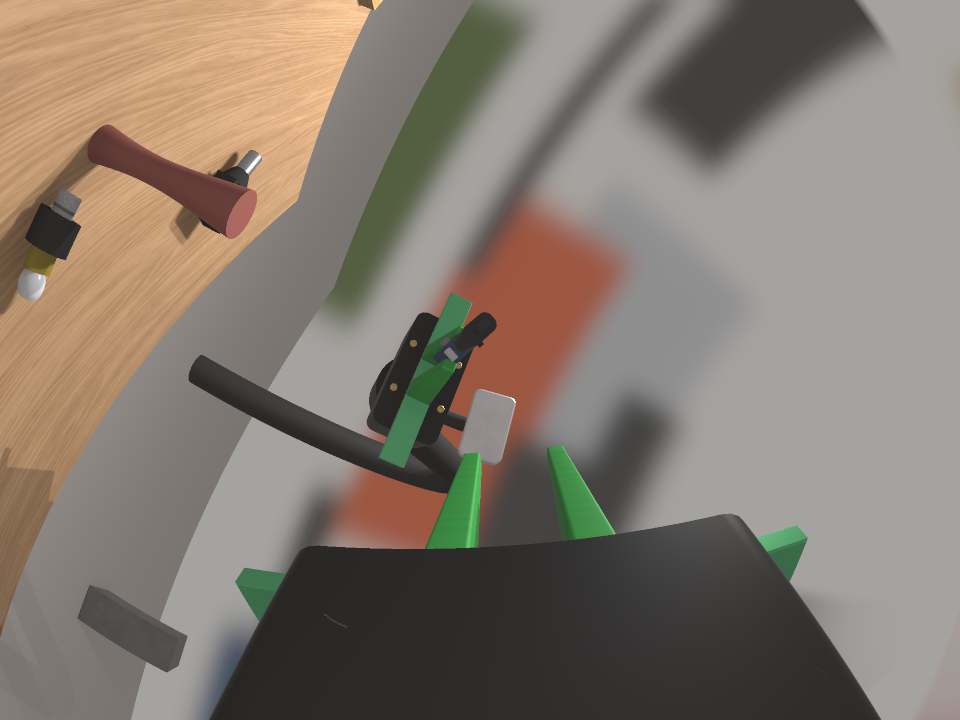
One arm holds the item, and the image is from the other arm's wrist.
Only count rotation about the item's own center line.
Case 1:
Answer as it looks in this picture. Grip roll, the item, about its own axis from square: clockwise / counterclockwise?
clockwise

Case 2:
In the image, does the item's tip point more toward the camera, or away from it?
toward

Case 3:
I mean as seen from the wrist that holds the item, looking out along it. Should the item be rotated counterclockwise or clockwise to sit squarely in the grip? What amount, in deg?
clockwise, 24°

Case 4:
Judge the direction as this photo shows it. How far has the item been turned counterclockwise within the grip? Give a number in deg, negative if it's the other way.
-24

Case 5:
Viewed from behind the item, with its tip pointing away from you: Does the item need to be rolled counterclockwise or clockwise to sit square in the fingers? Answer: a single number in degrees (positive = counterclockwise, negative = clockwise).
-24
